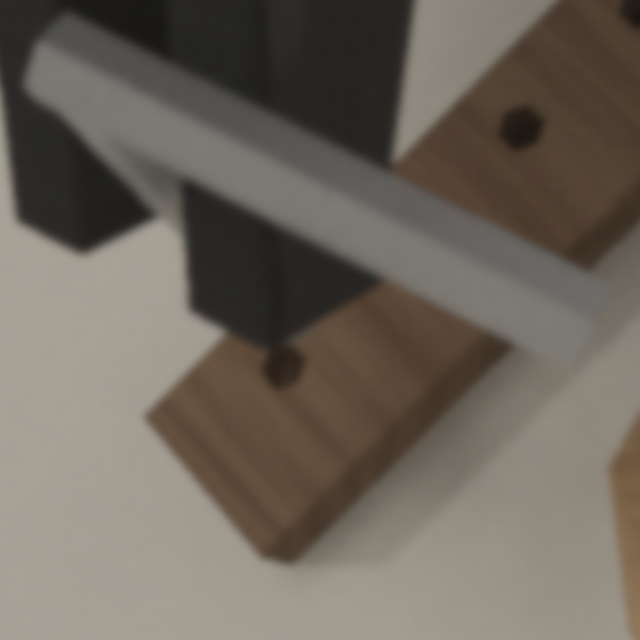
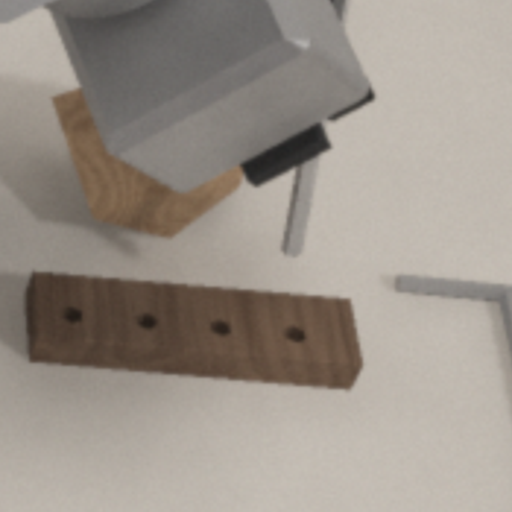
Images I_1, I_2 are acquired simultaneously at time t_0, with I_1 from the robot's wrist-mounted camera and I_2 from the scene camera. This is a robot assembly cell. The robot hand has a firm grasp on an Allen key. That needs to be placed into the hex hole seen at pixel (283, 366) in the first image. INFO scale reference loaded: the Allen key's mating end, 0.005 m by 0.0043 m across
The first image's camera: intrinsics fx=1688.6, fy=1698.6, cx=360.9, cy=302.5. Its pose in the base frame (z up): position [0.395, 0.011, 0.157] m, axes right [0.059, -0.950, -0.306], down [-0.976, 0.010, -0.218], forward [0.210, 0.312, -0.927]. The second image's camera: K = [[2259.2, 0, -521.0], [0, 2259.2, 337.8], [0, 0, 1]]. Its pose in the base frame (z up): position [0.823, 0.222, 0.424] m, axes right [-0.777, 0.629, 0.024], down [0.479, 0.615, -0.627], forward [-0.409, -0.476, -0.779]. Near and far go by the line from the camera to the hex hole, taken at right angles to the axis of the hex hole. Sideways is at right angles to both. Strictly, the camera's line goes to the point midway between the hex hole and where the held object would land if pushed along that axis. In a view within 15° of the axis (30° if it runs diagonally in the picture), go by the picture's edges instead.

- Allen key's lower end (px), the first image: (293, 320)
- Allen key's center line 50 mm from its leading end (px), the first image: (201, 209)
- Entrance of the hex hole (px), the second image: (294, 334)
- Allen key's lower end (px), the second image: (291, 252)
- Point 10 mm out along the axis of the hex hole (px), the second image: (307, 309)
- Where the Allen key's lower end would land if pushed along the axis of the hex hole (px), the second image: (264, 311)
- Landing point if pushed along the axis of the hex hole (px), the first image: (365, 364)
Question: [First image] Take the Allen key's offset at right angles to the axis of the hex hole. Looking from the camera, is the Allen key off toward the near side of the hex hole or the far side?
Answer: Near side
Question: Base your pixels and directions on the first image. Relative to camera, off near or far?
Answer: Near
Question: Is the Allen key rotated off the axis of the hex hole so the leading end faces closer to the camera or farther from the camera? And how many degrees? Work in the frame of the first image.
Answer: Farther, 13°
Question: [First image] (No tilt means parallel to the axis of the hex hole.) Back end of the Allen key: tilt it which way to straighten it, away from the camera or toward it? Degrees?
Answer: Away from the camera, 13°
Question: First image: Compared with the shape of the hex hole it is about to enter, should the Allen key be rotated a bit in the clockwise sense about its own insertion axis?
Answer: Yes
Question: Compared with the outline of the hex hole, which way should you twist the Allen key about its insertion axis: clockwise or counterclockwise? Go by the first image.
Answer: Twist it clockwise.
